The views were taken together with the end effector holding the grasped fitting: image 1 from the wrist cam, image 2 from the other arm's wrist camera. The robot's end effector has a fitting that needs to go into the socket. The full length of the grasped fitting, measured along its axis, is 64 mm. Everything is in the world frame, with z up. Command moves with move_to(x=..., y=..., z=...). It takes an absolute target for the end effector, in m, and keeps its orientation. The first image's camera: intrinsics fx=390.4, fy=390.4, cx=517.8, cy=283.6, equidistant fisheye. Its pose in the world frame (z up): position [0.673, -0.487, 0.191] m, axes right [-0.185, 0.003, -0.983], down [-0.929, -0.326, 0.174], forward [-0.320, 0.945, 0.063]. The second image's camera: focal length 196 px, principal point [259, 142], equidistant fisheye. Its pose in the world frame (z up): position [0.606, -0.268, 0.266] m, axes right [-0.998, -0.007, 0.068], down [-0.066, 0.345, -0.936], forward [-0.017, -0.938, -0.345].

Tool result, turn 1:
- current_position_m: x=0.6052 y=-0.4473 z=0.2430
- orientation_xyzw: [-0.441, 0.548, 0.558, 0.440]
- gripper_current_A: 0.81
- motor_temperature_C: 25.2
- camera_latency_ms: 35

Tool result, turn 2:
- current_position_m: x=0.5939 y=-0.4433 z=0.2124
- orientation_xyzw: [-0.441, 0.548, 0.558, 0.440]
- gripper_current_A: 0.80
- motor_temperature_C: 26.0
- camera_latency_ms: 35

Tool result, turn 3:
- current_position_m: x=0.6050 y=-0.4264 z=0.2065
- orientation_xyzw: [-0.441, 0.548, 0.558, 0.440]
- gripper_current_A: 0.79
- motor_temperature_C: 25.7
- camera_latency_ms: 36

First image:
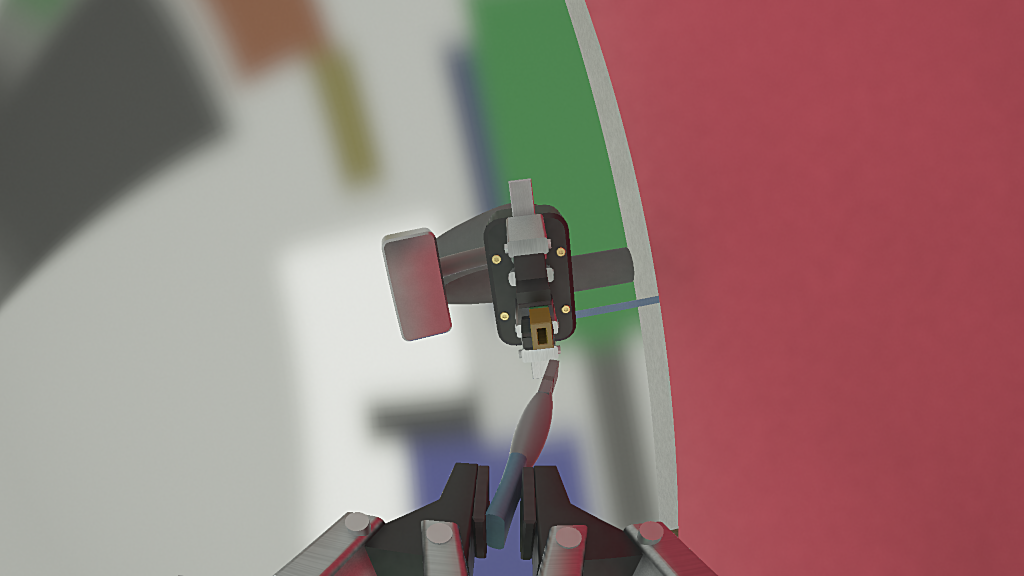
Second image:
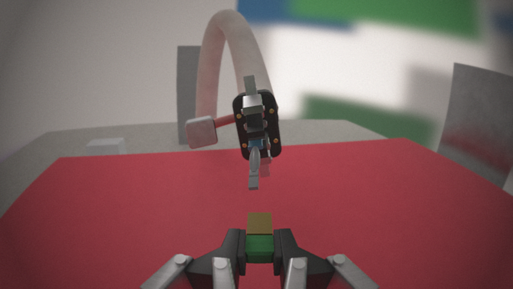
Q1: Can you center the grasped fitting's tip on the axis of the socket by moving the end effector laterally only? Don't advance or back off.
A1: move_to(x=0.6009, y=-0.4264, z=0.2090)
